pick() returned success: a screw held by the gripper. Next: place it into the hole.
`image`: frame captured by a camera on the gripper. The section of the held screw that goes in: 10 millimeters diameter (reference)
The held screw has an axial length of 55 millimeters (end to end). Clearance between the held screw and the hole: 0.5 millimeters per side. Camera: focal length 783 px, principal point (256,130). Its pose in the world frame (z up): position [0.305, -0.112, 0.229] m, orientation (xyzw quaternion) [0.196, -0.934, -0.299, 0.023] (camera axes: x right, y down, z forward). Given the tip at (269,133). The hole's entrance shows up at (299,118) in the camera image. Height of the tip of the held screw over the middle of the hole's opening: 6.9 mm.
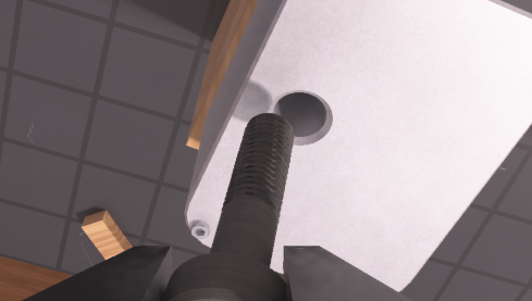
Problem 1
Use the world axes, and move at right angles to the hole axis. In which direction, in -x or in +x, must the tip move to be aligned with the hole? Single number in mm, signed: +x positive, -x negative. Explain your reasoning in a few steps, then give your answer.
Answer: Move right ≈ 5.7 mm, along [-0.94, -0.34, 0.00]
Move away from the camera ≈ 0.6 mm, along [-0.34, 0.94, 0.00]
x: 5.7 × -0.94 + 0.6 × -0.34 = -5.6 mm
Answer: -5.6

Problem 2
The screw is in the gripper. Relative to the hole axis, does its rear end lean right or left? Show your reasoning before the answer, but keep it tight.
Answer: Tip at (269,133)
30 mm back along its center line: (246,229)
If it were straight, that would be at (258,236)
The difference has a component of 12.1 px left
At about 6.07 px/mm, that's 12.1 / 6.07 = 2.0 mm
Its rear end leans asin(2.0 / 30) = 4° that way, so its tip points right
Answer: Left

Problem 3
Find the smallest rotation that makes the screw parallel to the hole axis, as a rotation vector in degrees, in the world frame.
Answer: [-1, -4, 0]

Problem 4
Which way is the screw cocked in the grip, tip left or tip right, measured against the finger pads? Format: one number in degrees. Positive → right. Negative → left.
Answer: 8

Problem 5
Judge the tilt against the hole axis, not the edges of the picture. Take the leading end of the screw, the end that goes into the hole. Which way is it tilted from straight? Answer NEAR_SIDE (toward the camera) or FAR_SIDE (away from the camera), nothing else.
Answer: FAR_SIDE

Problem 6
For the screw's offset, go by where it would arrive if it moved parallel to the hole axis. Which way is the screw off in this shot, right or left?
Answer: It's off to the left.

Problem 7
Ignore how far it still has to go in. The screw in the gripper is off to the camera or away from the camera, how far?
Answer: To the camera, 0.6 mm.

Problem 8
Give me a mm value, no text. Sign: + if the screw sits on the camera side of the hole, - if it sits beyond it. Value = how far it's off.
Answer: 0.6

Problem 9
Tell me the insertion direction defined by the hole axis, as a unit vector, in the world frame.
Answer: [0.00, 0.00, -1.00]

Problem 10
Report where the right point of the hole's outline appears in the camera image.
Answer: (326,120)

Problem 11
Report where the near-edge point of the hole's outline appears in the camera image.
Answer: (301,95)

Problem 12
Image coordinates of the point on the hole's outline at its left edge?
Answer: (272,116)

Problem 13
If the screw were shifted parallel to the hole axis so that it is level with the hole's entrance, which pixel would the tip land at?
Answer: (271,113)
